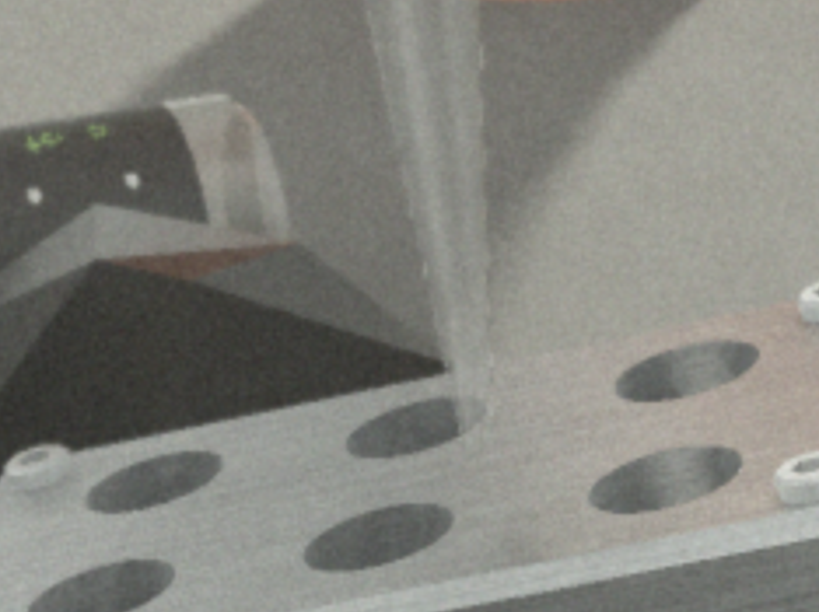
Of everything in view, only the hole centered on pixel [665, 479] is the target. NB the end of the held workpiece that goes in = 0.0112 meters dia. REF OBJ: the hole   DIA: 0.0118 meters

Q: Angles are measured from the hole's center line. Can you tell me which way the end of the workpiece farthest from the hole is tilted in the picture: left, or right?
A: Right

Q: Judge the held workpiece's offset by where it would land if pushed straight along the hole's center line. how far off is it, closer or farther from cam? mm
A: farther, 4 mm

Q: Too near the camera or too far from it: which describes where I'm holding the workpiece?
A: Too far from it.

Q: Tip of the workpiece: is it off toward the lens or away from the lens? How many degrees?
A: Toward the lens, 19°

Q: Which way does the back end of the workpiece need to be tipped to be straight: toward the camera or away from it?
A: The back end needs to be tipped toward the camera.

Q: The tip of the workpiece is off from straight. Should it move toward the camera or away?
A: away

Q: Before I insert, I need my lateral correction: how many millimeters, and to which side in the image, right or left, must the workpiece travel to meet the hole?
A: 13 mm, right
